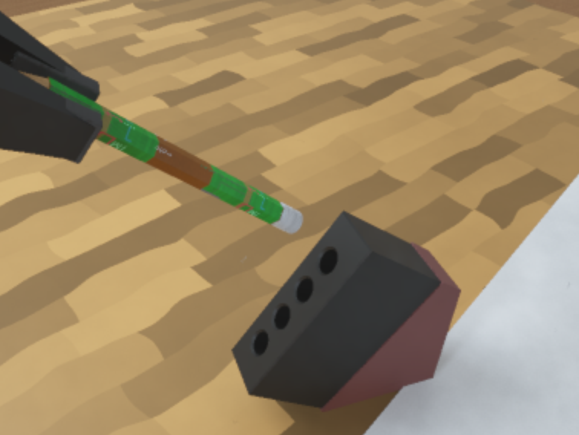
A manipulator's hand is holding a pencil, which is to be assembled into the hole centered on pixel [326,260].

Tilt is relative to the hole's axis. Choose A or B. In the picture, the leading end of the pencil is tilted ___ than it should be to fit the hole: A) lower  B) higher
A
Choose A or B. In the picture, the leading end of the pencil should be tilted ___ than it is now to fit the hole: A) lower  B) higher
B
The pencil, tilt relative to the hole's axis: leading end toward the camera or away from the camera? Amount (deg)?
away, 6.7°
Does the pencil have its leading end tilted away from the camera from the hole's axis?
yes
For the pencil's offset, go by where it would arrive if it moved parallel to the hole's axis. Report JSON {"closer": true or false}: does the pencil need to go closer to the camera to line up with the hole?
{"closer": true}
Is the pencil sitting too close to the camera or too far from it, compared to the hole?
Too far
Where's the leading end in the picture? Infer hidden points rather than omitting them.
[295, 223]
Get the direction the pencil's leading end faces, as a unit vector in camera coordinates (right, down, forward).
[0.65, 0.24, 0.73]
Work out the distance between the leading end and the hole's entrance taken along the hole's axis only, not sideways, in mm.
17 mm
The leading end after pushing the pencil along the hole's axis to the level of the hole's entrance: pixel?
[326, 237]
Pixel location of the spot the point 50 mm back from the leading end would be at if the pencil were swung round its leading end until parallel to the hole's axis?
[182, 173]
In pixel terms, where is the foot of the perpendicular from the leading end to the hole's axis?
[295, 247]
